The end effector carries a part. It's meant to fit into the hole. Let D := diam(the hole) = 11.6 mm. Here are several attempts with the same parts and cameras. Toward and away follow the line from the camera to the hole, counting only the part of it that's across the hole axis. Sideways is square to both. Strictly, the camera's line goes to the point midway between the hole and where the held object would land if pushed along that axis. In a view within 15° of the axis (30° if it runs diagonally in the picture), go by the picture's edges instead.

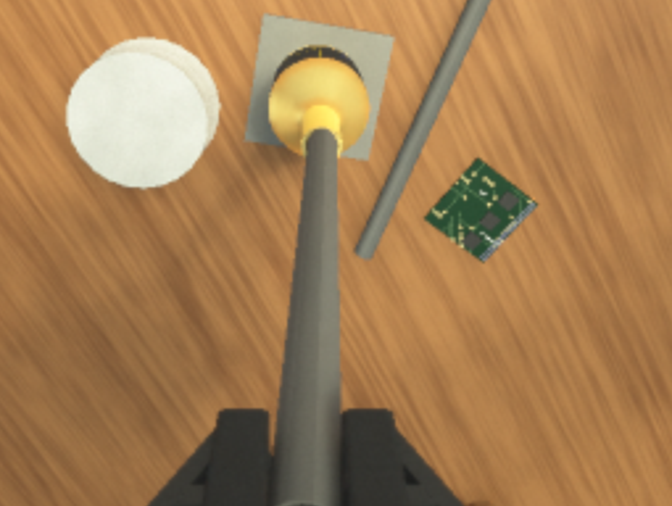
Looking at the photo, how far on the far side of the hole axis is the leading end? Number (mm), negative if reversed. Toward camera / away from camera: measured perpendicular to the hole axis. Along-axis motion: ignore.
-3
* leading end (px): (322, 142)

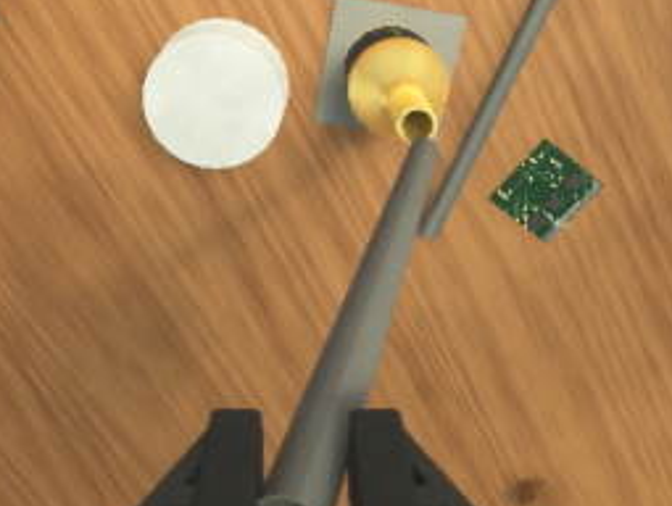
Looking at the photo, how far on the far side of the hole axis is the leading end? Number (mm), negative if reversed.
5
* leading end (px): (424, 151)

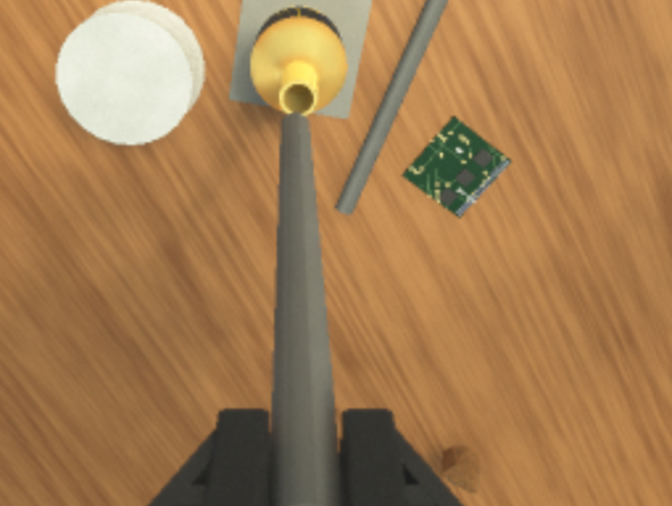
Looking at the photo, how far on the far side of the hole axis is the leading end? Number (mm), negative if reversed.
4
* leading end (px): (295, 126)

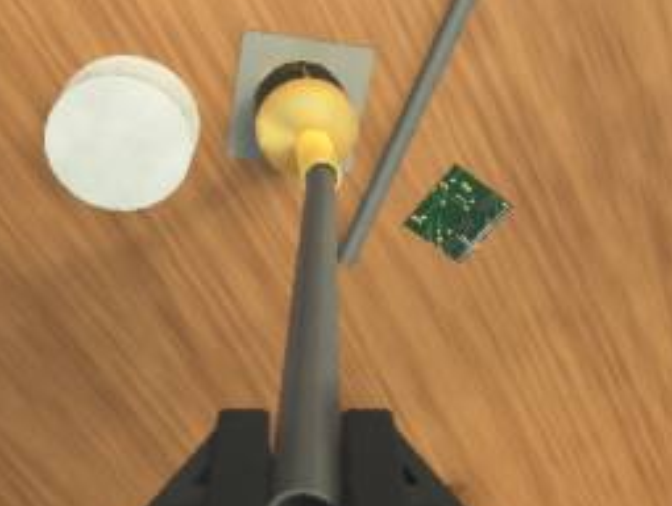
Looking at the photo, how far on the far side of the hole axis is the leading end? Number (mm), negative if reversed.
0
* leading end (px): (320, 179)

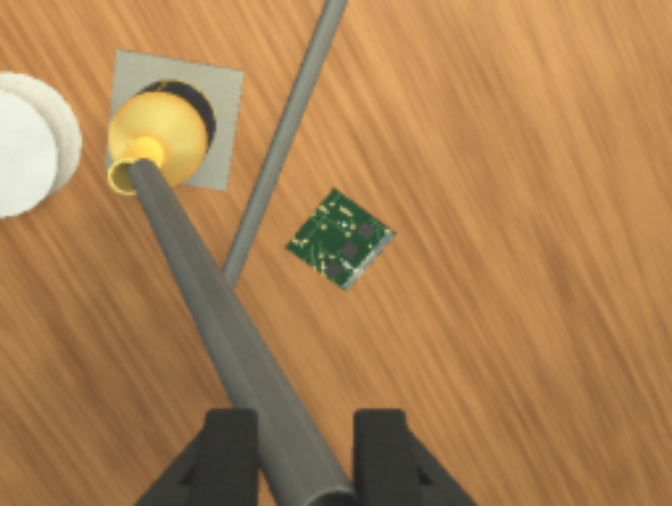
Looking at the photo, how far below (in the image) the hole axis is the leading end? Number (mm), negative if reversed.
-8
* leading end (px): (143, 172)

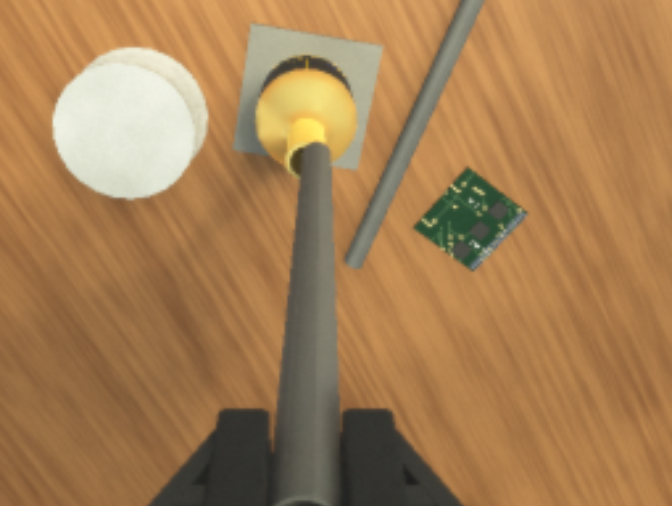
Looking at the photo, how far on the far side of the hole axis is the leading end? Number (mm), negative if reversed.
-3
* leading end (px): (316, 155)

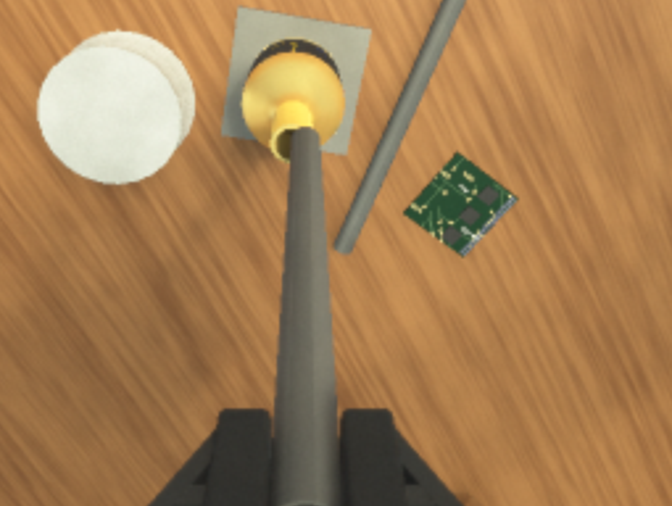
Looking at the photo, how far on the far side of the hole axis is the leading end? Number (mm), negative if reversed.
-2
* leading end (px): (305, 140)

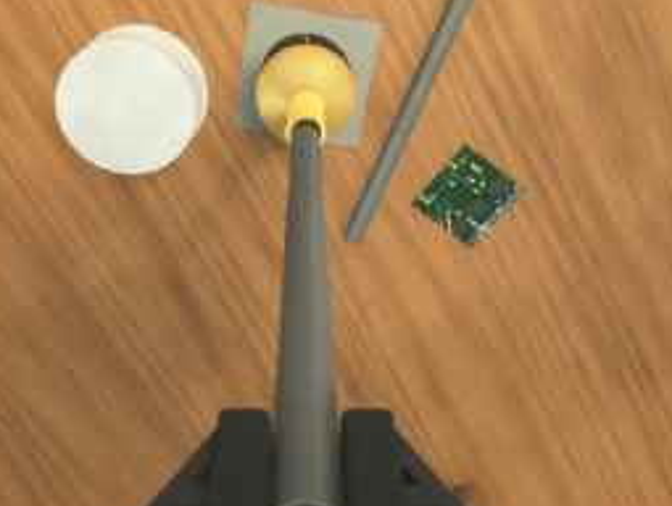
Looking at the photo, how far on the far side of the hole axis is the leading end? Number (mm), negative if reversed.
0
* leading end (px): (305, 140)
